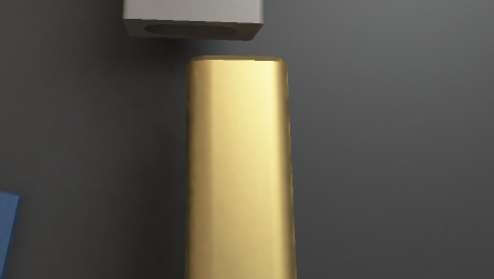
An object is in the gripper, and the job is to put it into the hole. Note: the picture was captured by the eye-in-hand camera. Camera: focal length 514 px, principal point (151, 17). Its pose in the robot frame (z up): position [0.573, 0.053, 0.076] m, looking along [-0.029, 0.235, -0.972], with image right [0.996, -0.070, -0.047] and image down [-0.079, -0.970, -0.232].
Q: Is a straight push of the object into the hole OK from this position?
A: Not yet. Move the object 5.4 mm to the left and 2.6 mm further from the camera. Then slide it straight in.
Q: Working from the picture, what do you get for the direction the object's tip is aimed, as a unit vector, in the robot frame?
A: [0.09, 1.00, -0.03]
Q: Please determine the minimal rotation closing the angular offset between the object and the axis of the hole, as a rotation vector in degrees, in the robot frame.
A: [2, 0, -1]
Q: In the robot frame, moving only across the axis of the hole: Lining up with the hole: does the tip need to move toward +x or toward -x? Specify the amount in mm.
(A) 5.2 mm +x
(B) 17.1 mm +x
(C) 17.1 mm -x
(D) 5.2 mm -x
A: D
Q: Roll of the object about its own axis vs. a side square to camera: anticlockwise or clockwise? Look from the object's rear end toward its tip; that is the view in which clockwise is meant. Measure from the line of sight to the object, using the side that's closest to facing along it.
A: clockwise
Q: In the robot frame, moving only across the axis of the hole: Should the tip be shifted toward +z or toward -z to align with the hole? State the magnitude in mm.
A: -z, 2.9 mm
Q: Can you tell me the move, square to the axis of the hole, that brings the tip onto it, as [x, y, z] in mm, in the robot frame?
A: [-5.2, 0.6, -2.9]
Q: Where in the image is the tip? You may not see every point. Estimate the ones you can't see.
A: (236, 59)
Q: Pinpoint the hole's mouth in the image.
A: (191, 30)
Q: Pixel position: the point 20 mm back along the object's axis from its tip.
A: (239, 247)
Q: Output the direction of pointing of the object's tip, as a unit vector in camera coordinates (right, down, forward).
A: [0.03, -0.97, 0.26]
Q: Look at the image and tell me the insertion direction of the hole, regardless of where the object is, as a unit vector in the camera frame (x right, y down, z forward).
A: [0.05, -0.97, 0.23]
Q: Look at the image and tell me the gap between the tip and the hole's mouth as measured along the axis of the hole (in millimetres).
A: 3.8 mm
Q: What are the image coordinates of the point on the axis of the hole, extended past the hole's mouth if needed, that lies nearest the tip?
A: (190, 61)
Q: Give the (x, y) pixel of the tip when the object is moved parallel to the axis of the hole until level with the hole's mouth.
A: (236, 26)
